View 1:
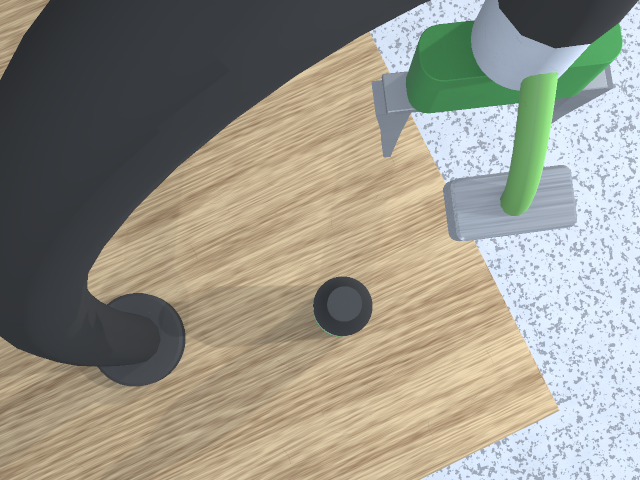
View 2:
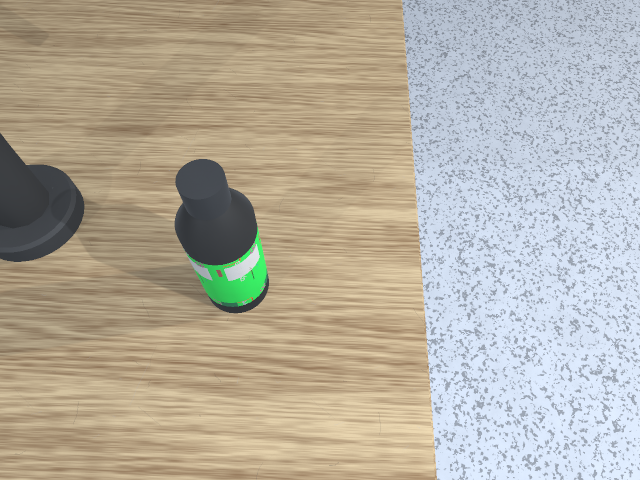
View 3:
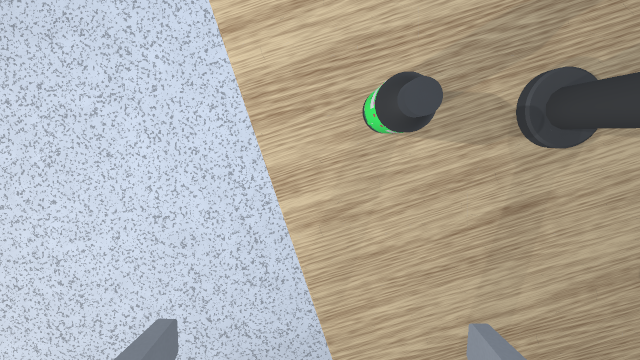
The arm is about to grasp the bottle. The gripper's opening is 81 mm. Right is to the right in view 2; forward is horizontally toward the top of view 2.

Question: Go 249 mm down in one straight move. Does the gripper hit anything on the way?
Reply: No.
